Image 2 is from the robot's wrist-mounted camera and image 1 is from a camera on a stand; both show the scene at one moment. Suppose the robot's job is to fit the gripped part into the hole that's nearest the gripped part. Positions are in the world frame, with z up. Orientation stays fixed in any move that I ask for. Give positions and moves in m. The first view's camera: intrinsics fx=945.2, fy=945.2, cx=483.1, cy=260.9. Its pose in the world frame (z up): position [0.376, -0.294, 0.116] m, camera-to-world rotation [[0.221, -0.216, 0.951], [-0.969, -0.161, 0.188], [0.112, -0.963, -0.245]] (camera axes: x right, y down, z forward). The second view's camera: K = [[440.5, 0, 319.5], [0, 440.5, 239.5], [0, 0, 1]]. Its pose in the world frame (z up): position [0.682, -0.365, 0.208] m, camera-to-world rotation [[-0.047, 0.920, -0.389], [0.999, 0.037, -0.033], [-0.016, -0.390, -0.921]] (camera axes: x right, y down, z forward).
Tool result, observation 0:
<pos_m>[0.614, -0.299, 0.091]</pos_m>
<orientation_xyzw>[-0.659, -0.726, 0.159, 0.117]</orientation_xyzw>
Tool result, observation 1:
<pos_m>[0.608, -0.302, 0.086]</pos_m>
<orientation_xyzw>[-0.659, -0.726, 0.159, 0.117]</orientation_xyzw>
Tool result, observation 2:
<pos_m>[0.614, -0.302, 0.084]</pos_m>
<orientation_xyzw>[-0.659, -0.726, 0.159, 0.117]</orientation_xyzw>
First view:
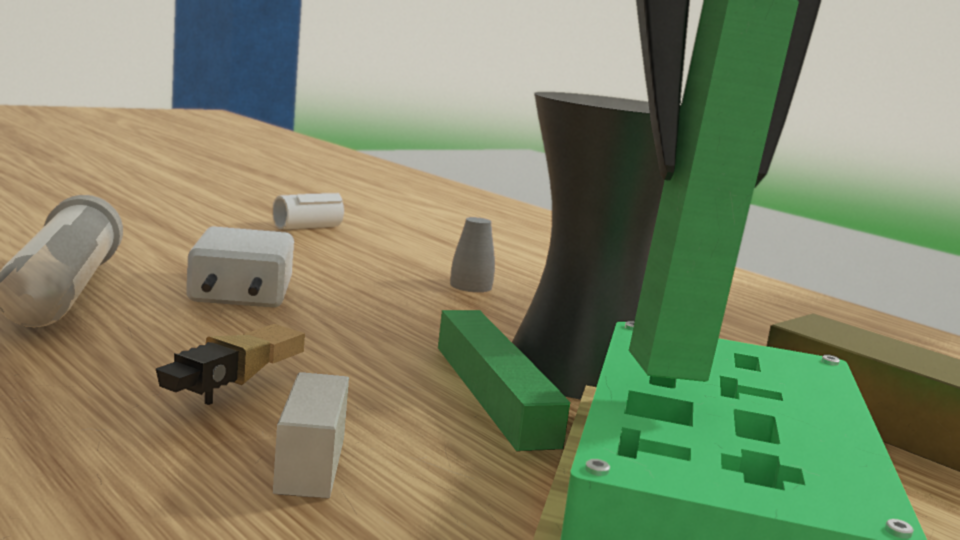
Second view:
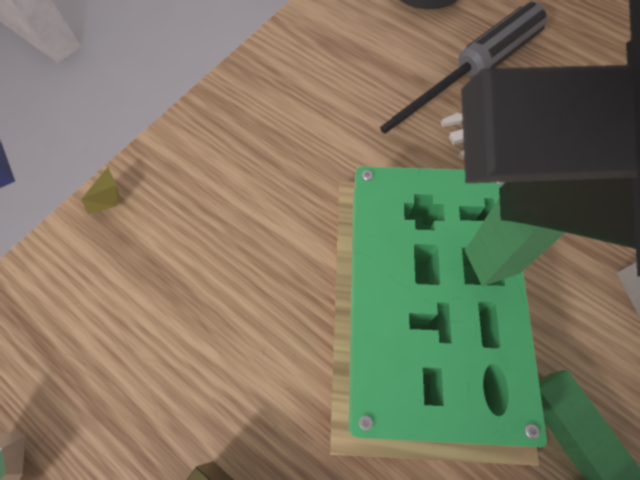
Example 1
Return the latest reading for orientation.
[-0.659, -0.726, 0.159, 0.117]

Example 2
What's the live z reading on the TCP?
0.084

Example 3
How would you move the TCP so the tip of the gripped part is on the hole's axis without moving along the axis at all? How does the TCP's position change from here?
[-0.002, 0.000, 0.000]
